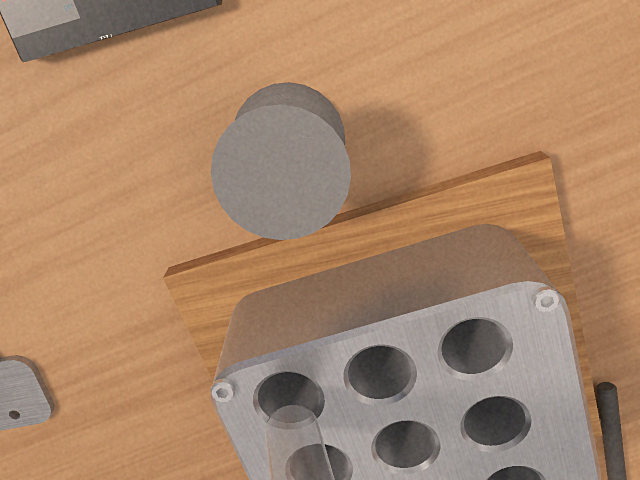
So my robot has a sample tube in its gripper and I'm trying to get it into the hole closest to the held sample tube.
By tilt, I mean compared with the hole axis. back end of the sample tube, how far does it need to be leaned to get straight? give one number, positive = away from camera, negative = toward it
+9.6°
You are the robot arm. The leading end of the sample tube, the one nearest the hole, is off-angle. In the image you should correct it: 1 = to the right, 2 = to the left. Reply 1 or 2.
1
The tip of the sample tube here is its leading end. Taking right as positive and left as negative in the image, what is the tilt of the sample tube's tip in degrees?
-8.4°
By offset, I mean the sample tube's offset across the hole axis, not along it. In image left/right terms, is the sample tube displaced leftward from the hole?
No
